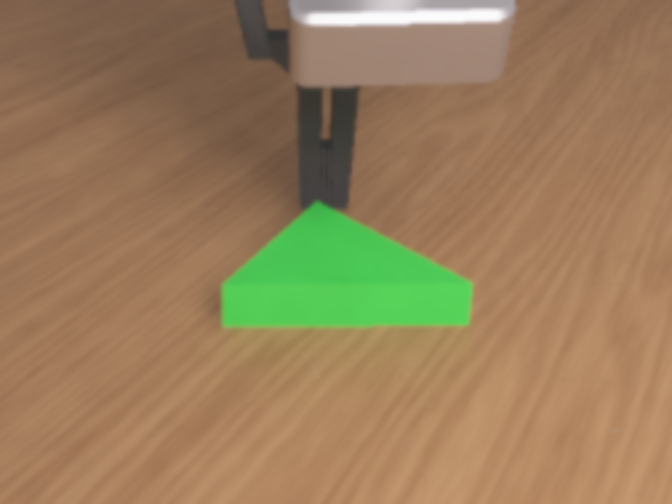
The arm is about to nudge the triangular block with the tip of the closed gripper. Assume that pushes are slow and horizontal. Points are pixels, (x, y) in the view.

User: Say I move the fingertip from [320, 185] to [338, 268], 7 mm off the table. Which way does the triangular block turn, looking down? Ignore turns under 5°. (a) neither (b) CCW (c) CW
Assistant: b
